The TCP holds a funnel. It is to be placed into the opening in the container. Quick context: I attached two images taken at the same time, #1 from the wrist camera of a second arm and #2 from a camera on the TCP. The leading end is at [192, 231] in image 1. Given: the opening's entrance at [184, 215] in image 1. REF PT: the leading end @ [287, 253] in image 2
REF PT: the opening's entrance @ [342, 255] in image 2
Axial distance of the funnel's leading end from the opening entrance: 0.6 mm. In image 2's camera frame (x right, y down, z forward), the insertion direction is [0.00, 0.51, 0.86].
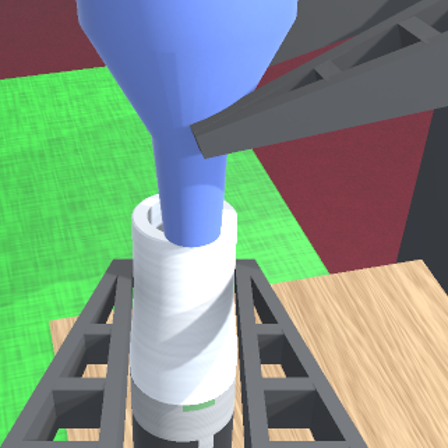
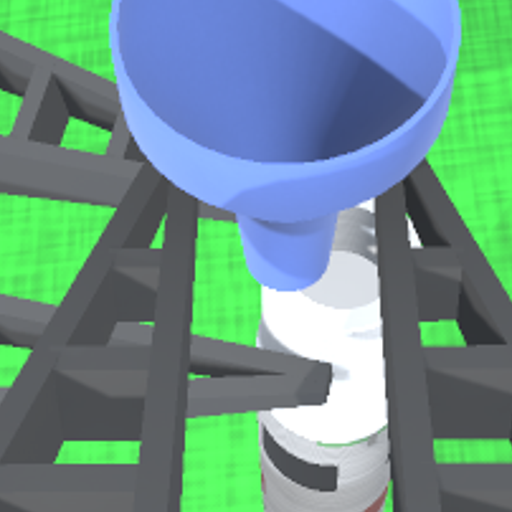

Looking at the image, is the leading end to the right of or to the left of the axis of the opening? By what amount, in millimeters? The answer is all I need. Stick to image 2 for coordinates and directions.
left, 7.5 mm
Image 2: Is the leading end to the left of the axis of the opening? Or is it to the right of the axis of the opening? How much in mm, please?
left, 7.5 mm
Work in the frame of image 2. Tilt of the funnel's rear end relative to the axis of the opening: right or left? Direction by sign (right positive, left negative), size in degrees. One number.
0
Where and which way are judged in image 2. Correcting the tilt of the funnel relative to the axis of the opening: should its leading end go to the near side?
no
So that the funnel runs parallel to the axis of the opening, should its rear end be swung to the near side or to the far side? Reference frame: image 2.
near side
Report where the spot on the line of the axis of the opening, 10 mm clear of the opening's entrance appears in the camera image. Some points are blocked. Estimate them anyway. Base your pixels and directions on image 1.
[184, 173]
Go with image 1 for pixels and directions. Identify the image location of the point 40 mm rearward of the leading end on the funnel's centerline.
[187, 38]
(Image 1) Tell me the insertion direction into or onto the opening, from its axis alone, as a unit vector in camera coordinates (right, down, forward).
[-0.01, 0.82, 0.57]
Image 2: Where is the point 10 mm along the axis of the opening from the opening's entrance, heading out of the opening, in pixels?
[344, 223]
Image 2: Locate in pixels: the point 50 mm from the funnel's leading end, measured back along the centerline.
[285, 44]
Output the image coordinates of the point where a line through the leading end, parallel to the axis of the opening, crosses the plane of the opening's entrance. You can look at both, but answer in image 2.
[287, 255]
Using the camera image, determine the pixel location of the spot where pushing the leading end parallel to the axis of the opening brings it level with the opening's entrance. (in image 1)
[192, 233]
